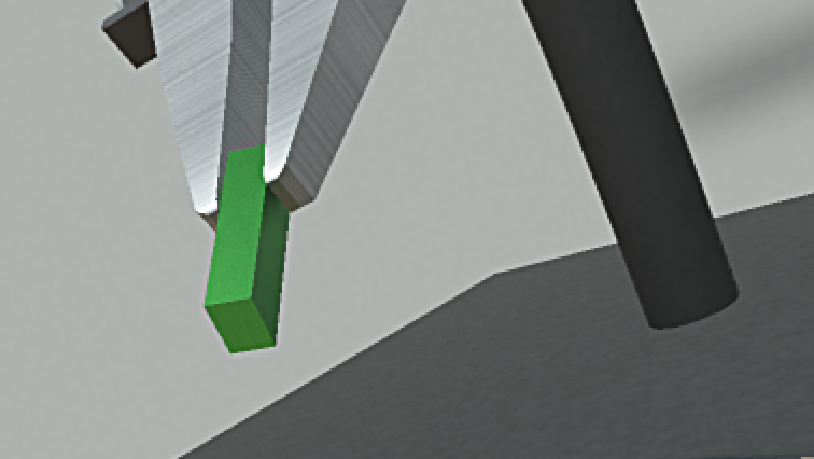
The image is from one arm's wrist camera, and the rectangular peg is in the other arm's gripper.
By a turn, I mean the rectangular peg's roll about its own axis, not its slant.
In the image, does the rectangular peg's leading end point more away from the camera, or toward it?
toward

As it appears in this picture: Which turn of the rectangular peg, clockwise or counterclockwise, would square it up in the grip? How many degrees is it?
counterclockwise, 17°

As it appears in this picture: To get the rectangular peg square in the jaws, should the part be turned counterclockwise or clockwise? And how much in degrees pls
counterclockwise, 17°

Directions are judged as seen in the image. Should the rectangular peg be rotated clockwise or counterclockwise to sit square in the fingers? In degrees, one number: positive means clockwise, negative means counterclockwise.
-17
